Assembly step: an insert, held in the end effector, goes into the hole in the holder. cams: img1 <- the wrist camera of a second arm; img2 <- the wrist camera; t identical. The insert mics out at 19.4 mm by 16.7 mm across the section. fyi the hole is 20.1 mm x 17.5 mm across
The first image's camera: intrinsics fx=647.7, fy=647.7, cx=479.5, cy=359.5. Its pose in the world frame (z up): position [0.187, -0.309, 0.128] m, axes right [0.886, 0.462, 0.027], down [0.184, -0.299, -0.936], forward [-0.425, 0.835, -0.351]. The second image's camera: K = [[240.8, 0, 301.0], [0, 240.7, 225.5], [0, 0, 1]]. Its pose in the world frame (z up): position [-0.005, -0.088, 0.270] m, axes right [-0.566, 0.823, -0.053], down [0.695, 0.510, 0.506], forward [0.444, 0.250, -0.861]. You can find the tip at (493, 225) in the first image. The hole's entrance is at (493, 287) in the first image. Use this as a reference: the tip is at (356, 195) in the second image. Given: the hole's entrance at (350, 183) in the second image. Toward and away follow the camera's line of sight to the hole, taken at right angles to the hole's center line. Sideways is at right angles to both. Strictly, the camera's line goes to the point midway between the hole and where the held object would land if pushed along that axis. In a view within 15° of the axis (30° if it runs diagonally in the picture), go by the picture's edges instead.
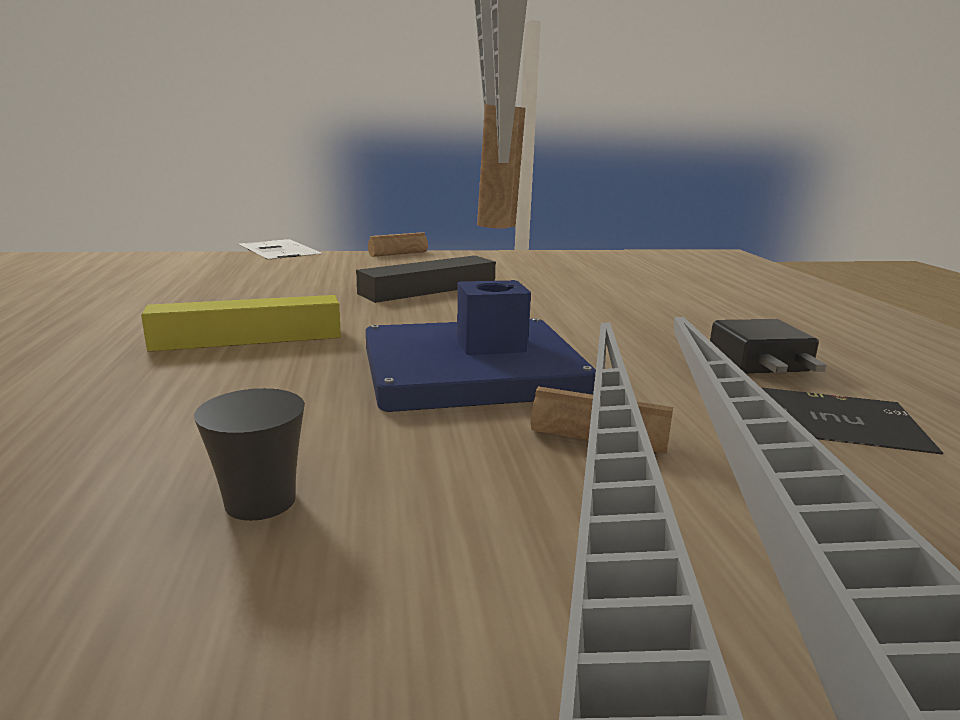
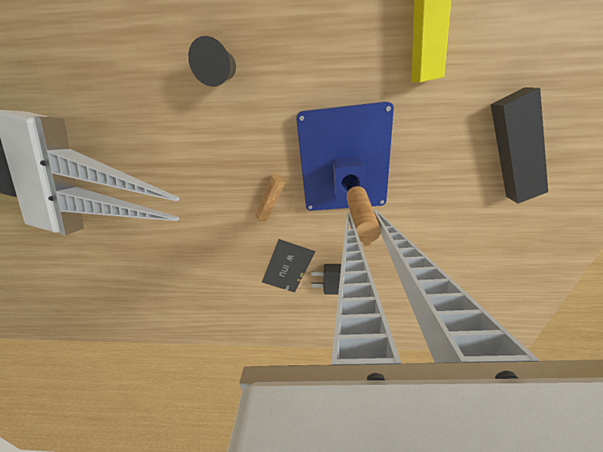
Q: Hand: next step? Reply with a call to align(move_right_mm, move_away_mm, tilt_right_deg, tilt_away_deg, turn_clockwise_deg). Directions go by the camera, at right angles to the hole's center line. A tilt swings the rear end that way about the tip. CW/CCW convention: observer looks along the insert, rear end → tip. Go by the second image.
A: align(-1.5, 0.5, 1, -2, 0)
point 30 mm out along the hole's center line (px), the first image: (495, 229)
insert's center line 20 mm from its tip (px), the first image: (496, 185)
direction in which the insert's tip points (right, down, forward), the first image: [-0.07, 0.93, 0.35]
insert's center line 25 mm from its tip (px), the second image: (360, 209)
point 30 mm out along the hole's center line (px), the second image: (354, 195)
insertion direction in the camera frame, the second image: [0.05, -0.51, 0.86]
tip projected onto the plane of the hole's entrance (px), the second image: (351, 182)
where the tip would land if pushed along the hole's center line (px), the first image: (491, 286)
